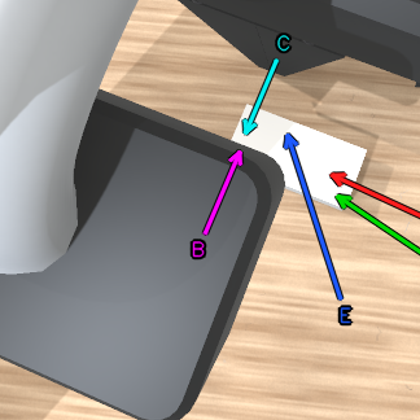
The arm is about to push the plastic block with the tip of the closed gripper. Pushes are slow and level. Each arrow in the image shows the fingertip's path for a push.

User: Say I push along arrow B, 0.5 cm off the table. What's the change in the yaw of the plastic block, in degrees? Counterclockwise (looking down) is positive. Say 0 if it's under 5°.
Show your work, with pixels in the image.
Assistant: The push goes from (205, 233) to (239, 152).
In the image, it goes mostly up.
The center of mass is at (294, 157).
The push's line passes left of the center of mass.
Pushing up, left of the center of mass, turns it clockwise.
Answer: -21
